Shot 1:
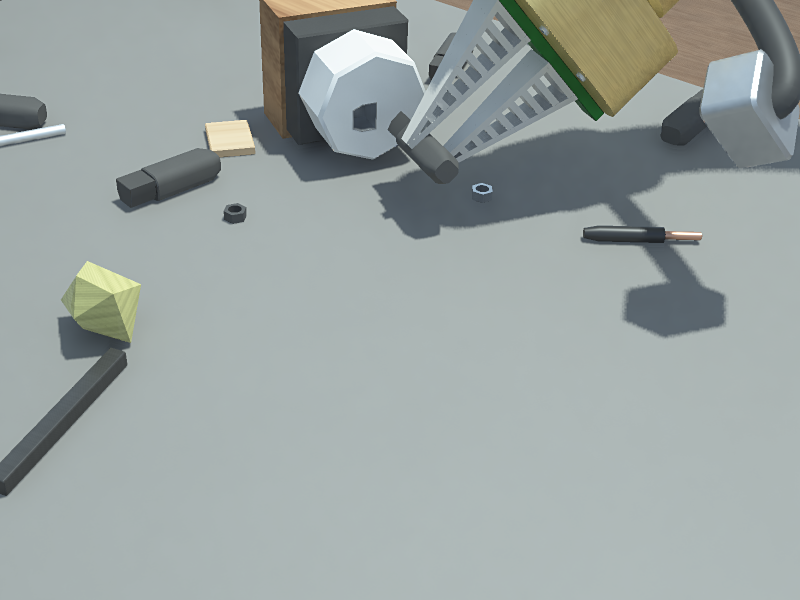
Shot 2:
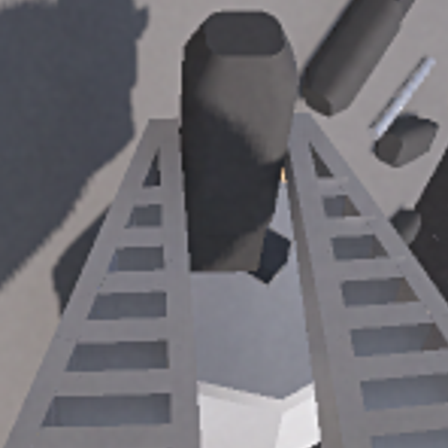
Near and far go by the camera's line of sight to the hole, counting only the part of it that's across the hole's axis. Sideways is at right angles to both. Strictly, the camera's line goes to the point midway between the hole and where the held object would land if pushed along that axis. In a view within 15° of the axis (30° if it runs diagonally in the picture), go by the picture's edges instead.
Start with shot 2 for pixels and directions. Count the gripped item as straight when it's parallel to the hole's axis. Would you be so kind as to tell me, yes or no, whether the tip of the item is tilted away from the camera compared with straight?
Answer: Yes
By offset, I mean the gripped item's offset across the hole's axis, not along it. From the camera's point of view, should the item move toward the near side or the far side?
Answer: Toward the far side.
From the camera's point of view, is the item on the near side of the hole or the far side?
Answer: The near side.
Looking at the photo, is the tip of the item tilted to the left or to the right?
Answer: To the left.
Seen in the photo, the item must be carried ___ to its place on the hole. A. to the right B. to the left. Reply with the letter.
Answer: A
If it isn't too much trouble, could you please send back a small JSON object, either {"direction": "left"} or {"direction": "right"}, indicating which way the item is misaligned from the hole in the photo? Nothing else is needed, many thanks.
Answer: {"direction": "left"}
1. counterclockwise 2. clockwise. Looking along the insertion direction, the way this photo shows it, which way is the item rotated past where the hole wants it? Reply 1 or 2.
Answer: 1
